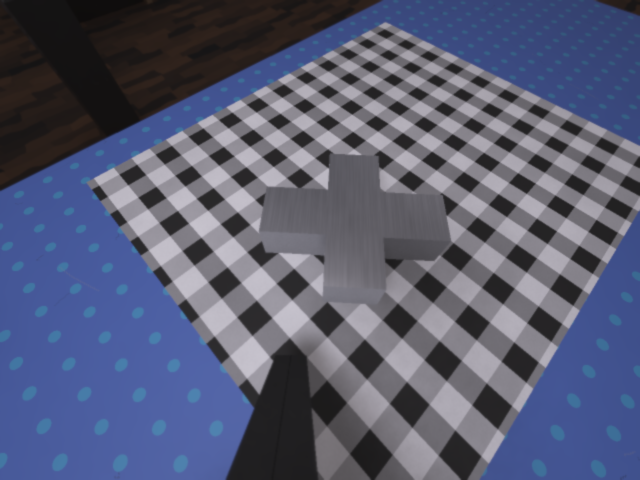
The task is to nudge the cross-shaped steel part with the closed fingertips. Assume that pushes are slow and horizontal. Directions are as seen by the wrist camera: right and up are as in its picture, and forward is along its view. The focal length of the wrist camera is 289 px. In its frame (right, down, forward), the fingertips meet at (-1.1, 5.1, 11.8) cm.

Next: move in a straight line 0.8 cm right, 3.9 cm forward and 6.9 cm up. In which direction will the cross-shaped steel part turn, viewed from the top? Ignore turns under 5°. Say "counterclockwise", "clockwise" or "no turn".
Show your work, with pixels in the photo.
The push goes from (291, 365) to (314, 206).
In the photo, it goes mostly up.
The center of mass is at (351, 224). Projected to the push's height, it's at (353, 216).
The push's line passes left of the center of mass.
Pushing up, left of the center of mass, turns it clockwise.
Answer: clockwise

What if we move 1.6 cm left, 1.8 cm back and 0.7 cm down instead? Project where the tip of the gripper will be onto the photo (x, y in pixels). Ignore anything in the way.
(239, 409)

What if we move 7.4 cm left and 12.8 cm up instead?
(109, 49)

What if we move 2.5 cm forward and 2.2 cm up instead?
(296, 299)

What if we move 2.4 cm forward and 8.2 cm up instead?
(296, 177)

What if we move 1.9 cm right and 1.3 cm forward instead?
(336, 353)

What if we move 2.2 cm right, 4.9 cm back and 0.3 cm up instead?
(362, 439)
